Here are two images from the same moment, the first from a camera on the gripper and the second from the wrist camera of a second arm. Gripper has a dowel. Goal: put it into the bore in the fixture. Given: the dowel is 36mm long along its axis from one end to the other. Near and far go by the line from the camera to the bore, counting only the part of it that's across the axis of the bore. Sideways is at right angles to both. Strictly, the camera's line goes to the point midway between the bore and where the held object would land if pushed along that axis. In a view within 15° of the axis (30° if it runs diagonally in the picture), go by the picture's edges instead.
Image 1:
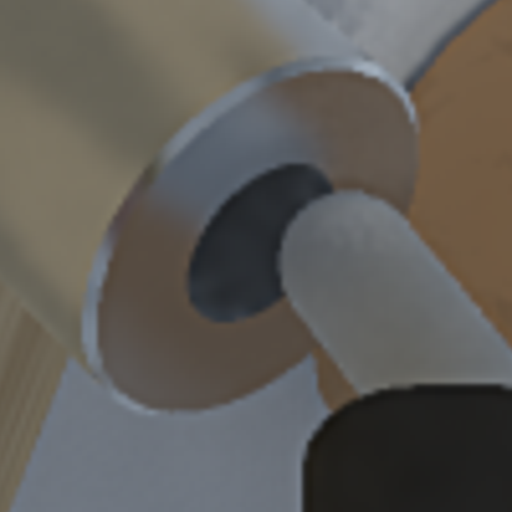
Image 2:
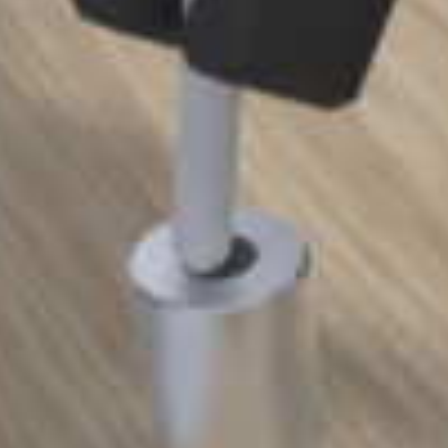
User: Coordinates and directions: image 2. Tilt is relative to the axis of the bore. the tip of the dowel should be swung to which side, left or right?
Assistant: right
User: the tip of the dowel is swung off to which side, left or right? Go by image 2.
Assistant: left
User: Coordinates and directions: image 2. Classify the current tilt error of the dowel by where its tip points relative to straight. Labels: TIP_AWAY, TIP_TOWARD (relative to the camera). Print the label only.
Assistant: TIP_TOWARD
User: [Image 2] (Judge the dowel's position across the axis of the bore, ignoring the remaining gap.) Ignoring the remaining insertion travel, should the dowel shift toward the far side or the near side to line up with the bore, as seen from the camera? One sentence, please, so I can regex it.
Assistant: It should shift toward the far side.
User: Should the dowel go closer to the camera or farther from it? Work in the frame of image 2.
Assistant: Farther
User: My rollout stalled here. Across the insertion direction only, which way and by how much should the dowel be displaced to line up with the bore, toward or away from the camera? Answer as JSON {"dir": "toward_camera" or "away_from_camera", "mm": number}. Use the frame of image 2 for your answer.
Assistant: {"dir": "away_from_camera", "mm": 1.8}
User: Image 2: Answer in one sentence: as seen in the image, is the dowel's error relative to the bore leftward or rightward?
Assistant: Its error is leftward.
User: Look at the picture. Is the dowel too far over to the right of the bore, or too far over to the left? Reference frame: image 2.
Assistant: left
